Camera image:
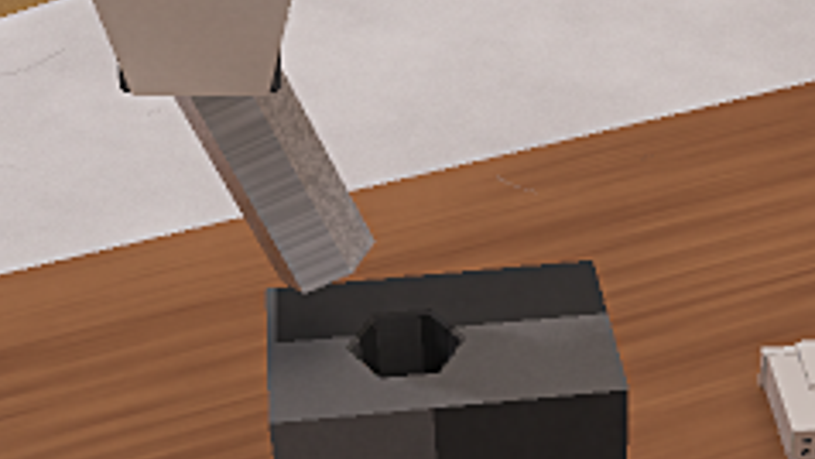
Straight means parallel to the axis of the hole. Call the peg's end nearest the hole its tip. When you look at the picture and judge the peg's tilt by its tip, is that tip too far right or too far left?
The tip is too far right.

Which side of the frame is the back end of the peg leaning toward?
Left

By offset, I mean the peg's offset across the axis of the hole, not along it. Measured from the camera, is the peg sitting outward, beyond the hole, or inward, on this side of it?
Outward

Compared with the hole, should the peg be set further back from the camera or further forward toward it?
Further forward

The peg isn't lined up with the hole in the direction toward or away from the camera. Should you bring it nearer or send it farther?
Nearer

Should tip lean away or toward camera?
away

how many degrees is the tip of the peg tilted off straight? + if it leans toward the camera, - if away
+7°

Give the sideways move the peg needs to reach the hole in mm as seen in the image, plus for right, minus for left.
+9.7 mm

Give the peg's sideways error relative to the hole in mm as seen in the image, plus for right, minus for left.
-9.7 mm

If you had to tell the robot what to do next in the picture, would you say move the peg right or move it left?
I'd say move it right.
